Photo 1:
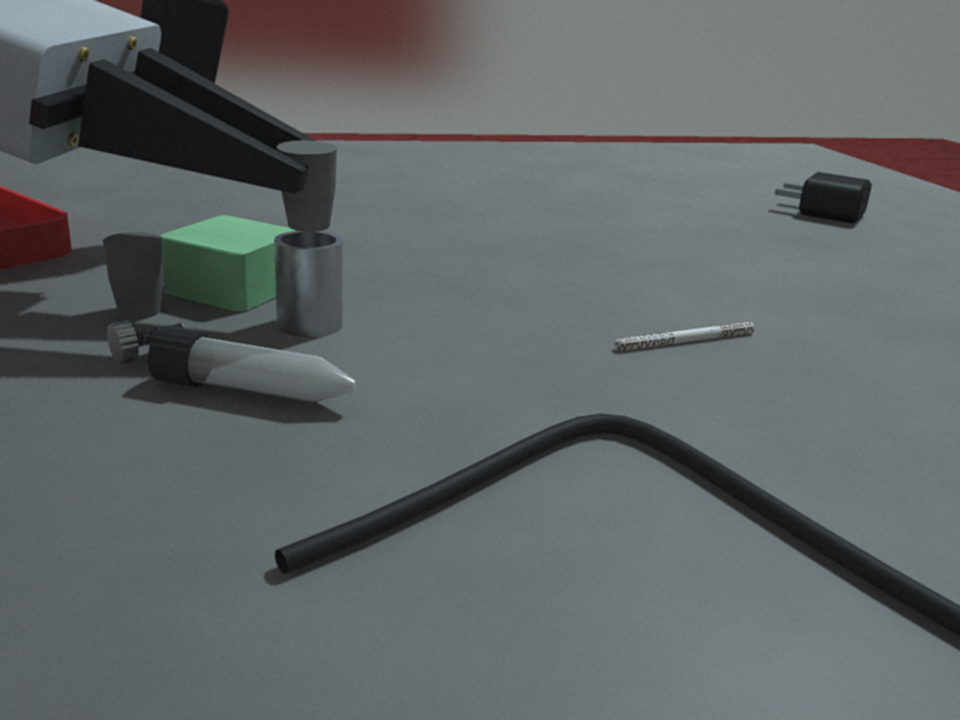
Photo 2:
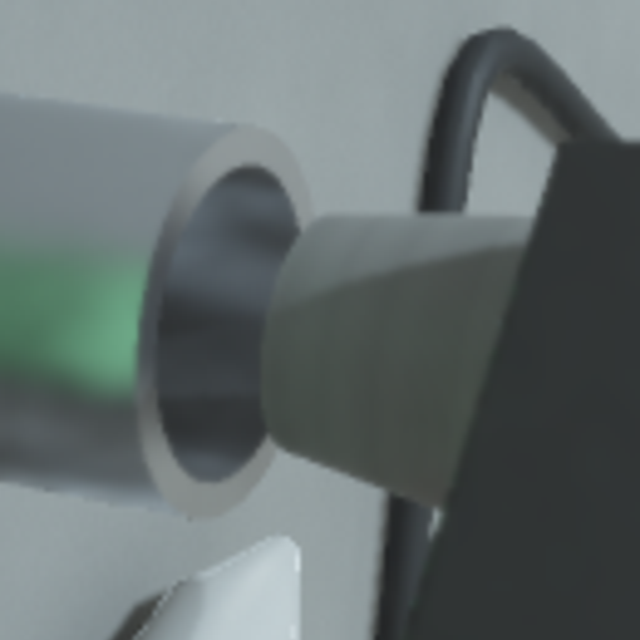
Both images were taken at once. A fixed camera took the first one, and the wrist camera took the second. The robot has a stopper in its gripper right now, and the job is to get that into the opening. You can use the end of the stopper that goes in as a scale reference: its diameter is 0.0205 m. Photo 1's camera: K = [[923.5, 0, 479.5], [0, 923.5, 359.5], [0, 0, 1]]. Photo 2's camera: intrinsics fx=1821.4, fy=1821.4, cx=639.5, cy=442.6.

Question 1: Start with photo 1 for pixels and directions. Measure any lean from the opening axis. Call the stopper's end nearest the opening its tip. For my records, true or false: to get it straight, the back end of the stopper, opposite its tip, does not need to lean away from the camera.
False
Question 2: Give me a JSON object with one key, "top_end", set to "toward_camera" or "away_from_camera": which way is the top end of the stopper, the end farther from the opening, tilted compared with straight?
{"top_end": "toward_camera"}
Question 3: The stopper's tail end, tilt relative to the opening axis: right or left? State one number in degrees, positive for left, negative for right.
1
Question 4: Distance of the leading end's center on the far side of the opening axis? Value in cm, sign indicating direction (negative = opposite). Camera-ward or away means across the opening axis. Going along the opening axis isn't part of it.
0.0
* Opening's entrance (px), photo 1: [308, 239]
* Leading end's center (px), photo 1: [309, 225]
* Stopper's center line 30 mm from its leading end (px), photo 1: [307, 147]
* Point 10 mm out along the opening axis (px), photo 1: [308, 214]
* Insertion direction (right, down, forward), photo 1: [-0.06, 0.91, 0.40]
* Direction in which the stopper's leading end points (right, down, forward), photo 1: [-0.06, 0.90, 0.43]
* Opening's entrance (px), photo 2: [236, 325]
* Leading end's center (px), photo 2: [312, 333]
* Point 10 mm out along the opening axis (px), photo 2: [377, 348]
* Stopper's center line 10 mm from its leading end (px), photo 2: [457, 361]
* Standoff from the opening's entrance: 0.5 cm
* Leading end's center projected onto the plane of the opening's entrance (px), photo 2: [236, 321]
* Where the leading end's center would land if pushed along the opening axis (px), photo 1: [309, 239]
